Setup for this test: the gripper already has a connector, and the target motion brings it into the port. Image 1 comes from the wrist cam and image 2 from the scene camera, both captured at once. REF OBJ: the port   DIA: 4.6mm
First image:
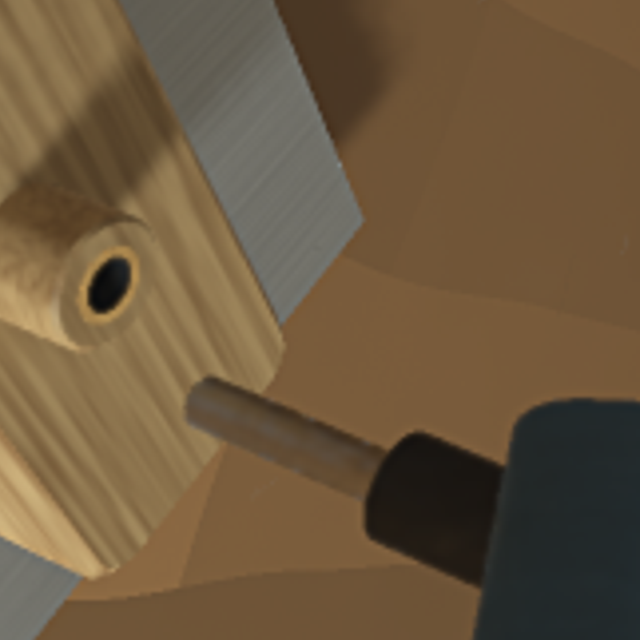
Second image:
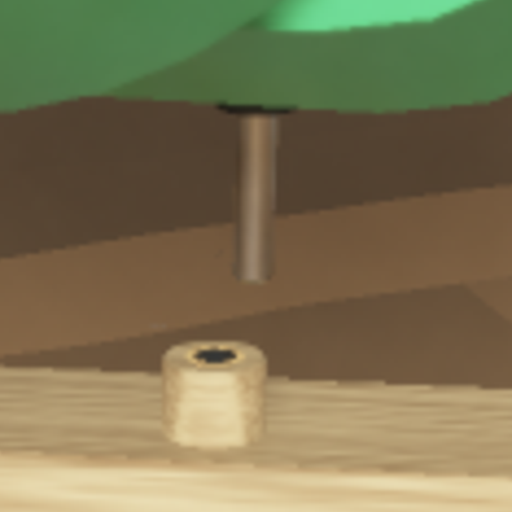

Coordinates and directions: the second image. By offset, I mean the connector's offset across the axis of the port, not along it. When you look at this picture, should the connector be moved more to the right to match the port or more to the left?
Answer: left

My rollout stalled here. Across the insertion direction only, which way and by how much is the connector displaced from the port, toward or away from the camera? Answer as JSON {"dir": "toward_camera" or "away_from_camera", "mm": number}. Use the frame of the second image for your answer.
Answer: {"dir": "toward_camera", "mm": 4.2}
